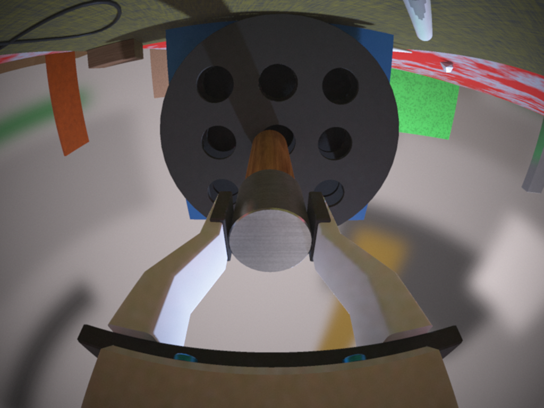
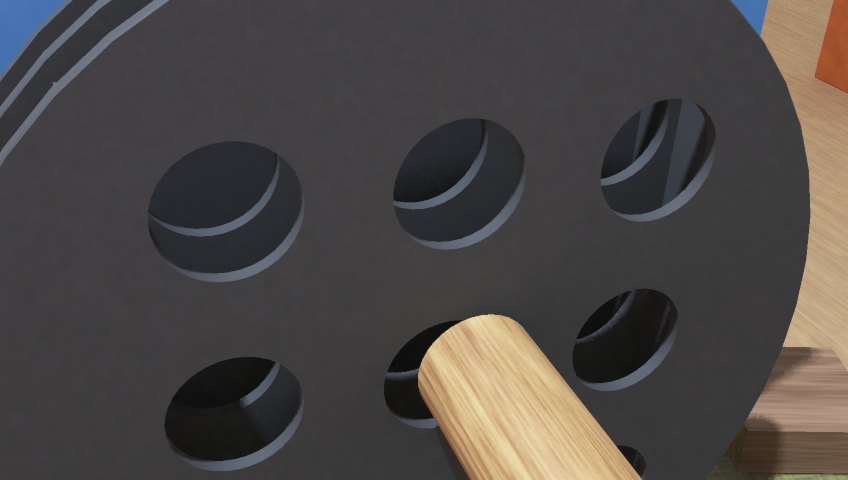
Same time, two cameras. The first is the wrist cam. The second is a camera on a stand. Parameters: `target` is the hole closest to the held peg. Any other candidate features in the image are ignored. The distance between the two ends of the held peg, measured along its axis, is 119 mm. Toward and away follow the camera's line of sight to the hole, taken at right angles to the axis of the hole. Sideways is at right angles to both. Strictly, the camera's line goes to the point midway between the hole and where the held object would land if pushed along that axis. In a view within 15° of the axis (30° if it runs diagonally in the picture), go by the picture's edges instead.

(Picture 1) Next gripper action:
Move the held peg 6.3 mm right and 2.8 mm toward the camera. Then push it straight in.
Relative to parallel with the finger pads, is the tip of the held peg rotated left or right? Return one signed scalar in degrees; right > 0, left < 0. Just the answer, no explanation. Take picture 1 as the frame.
0
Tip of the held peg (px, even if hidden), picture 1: (269, 145)
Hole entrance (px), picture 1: (277, 142)
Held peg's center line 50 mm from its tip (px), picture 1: (269, 170)
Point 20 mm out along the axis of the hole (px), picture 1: (277, 150)
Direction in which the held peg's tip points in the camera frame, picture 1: [-0.01, -0.52, 0.85]
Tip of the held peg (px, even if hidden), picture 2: (471, 361)
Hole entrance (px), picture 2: (445, 375)
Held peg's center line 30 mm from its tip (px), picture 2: (529, 446)
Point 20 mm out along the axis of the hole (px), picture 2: (481, 429)
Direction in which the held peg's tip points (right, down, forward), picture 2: [-0.36, -0.49, 0.80]
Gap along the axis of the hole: 0.4 mm
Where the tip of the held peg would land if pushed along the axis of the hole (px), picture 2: (471, 360)
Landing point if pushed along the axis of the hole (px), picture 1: (269, 145)
